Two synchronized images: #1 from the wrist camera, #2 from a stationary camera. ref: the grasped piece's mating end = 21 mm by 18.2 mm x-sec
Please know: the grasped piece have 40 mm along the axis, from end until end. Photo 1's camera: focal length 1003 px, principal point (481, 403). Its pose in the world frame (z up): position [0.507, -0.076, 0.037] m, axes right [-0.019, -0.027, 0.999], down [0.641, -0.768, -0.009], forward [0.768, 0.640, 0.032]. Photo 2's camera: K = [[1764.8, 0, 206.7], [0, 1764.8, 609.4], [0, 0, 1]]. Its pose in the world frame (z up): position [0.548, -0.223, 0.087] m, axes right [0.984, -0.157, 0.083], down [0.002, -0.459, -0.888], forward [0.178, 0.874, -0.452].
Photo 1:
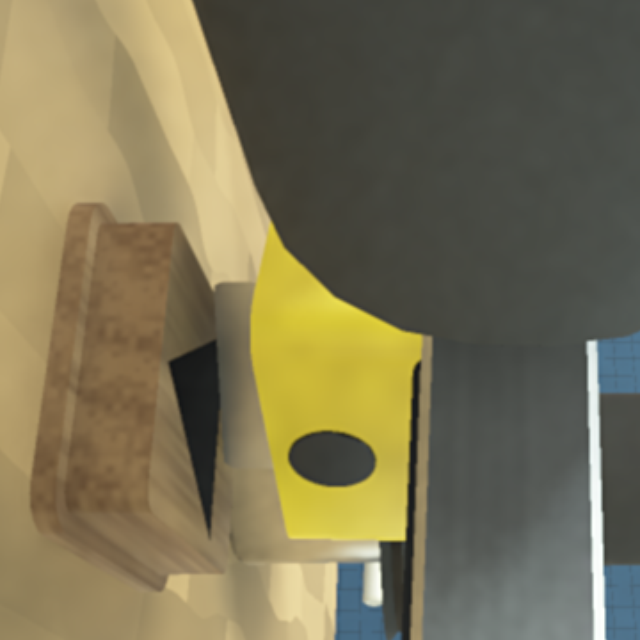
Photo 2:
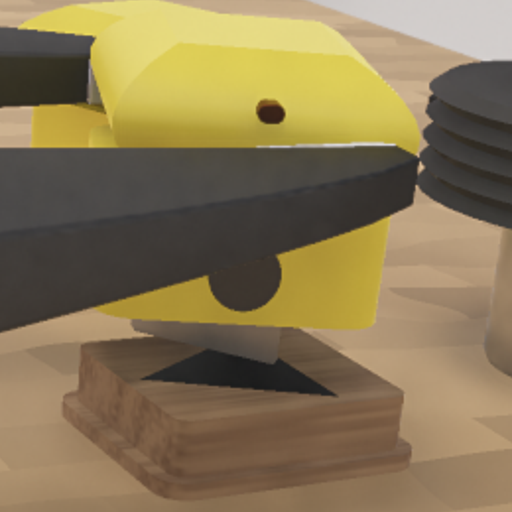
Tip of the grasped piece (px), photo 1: (231, 361)
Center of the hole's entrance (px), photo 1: (203, 413)
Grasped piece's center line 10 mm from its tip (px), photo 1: (319, 363)
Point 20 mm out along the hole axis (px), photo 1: (383, 411)
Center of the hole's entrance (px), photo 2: (240, 369)
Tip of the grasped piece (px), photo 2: (219, 335)
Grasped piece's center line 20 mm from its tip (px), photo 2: (235, 188)
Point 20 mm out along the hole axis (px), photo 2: (254, 219)
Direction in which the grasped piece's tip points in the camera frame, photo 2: [-0.10, 0.87, 0.48]
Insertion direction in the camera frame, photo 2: [-0.08, 0.89, 0.45]
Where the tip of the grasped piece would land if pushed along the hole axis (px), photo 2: (217, 354)
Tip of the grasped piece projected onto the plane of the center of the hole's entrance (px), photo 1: (207, 361)

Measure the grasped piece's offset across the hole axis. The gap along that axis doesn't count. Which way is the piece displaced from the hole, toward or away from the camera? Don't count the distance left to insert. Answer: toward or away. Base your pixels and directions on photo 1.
away

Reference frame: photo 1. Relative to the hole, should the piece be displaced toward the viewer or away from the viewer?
Toward the viewer

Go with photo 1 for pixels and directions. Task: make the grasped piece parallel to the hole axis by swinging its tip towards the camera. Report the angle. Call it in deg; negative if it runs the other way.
0.7

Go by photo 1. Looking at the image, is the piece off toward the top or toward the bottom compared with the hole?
It's off toward the top of the image.

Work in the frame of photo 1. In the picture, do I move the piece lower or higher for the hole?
Move it lower in the picture.

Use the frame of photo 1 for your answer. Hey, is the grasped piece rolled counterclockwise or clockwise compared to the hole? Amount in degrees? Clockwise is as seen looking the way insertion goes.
21.2° clockwise
